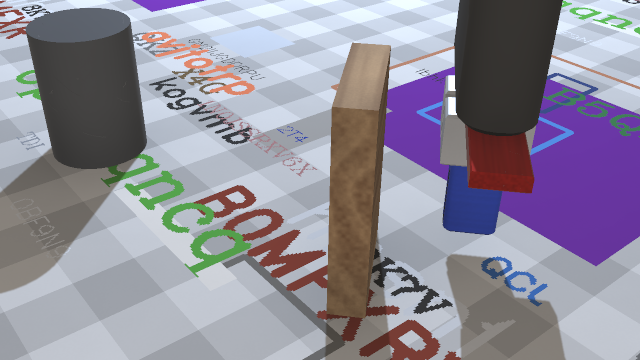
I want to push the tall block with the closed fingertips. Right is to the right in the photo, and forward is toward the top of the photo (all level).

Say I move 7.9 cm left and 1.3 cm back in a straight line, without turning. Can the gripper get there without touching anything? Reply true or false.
false
